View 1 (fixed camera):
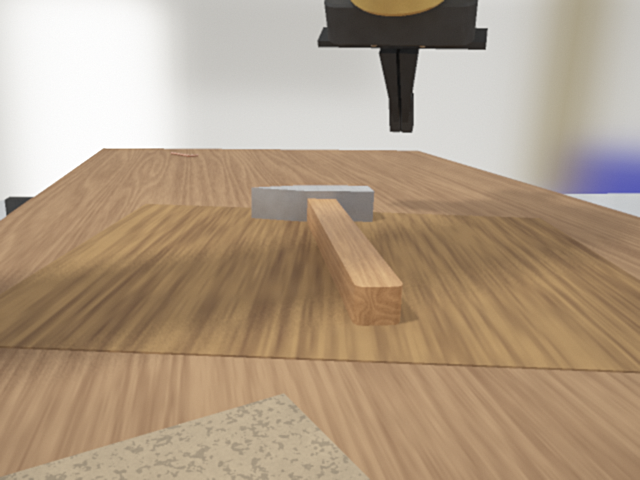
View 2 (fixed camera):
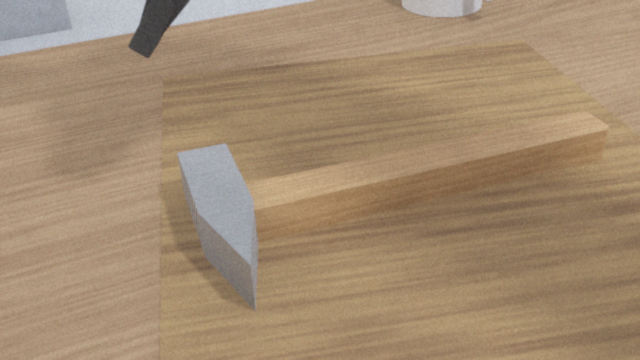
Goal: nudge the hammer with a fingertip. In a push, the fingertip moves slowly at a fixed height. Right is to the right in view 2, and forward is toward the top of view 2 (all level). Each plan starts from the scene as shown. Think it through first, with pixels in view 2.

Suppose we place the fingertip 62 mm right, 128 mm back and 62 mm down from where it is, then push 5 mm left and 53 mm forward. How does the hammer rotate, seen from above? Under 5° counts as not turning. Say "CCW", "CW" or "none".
Center of mass: (248, 204)
Path: (259, 323) to (256, 237)
Looking along the push, its line passes 3 mm right of the center of mass.
That leaves almost no lever to turn it.
Answer: none

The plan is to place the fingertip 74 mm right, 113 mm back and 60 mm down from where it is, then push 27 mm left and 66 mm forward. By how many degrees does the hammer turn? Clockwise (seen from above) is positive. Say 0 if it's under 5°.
Center of mass: (248, 204)
Path: (292, 291) to (241, 197)
Looking along the push, its line passes 1 mm left of the center of mass.
That leaves almost no lever to turn it.
Answer: 0
